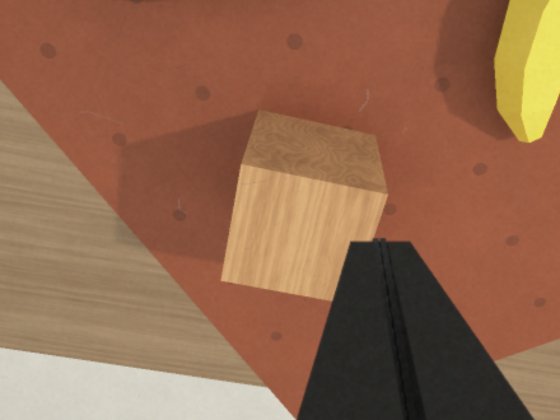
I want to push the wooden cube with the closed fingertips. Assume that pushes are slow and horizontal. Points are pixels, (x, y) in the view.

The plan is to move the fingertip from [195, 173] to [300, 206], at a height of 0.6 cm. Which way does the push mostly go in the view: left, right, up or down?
right

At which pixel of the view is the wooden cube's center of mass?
[302, 203]

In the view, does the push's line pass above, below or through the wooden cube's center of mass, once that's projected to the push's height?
Below it

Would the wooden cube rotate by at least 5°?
Yes
